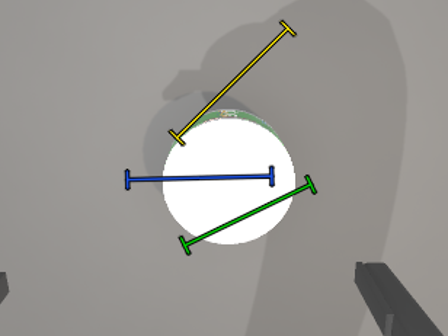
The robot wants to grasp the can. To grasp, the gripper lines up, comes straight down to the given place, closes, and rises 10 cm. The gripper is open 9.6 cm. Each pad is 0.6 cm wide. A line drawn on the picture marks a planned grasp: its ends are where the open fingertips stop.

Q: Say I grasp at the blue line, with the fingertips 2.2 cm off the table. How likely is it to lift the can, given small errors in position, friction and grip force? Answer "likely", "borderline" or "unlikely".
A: unlikely
